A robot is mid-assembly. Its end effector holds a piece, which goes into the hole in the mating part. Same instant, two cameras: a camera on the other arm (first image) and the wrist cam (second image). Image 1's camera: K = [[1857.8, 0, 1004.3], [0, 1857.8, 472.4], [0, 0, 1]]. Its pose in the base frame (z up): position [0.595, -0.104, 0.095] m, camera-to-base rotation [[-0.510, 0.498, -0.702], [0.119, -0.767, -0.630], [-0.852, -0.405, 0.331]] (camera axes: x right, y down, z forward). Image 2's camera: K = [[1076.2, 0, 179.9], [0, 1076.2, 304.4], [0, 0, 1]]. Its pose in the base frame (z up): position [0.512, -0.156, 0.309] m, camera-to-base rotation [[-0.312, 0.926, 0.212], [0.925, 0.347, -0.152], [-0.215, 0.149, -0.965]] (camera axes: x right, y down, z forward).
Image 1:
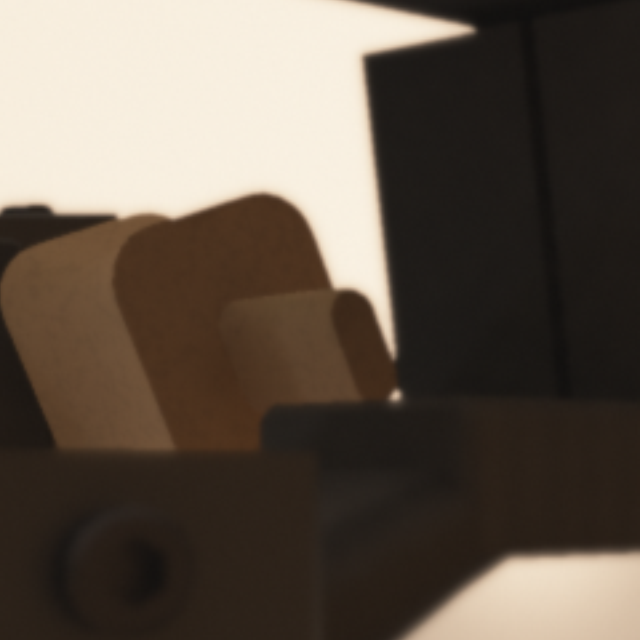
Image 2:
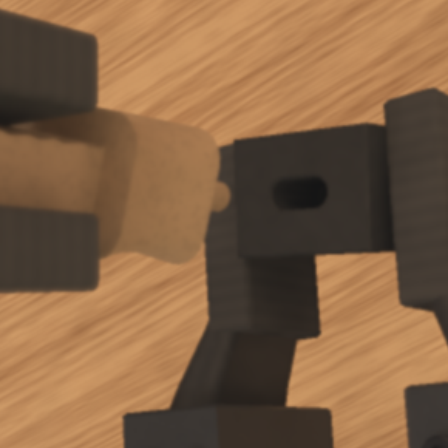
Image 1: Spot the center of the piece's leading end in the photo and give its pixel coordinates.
(365, 346)
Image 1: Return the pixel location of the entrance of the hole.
(483, 235)
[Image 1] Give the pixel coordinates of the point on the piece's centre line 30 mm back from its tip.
(109, 371)
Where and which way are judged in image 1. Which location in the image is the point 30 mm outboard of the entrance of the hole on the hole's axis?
(177, 272)
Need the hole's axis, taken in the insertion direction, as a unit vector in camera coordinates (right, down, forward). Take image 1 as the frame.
[0.85, -0.02, -0.52]
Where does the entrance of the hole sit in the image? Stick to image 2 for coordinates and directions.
(297, 193)
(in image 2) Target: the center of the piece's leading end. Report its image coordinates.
(206, 193)
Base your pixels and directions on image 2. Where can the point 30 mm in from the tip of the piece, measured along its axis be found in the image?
(31, 171)
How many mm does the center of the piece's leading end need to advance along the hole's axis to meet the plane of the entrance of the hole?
11.9 mm
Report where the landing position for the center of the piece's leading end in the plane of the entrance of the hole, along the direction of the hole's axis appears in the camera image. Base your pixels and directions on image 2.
(259, 195)
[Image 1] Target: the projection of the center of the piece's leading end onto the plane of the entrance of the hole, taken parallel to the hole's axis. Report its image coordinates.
(495, 336)
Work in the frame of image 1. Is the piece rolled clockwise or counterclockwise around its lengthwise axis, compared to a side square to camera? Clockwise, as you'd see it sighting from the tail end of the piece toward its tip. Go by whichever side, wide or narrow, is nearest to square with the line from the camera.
clockwise
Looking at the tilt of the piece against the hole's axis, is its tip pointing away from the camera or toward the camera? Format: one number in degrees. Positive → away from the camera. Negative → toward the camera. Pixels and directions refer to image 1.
-3
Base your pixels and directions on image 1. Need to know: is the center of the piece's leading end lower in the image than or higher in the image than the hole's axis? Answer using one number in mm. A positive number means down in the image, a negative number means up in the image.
6.2
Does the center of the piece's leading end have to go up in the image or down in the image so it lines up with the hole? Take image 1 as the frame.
up
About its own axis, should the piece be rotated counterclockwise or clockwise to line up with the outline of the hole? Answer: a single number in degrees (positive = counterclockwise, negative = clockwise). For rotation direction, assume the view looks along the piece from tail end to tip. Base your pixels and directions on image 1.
16
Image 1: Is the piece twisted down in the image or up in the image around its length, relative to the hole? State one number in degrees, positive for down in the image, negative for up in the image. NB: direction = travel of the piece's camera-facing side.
16
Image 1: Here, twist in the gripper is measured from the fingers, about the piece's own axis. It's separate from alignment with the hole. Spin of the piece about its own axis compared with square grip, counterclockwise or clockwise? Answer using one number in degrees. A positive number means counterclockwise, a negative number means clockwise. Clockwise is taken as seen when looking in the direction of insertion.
-16
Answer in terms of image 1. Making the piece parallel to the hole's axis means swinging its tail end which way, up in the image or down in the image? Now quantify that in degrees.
up, 1 deg
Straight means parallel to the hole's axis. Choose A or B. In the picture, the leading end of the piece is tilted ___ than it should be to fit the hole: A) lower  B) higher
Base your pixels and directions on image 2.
A
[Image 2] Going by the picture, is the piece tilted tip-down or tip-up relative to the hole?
tip-down
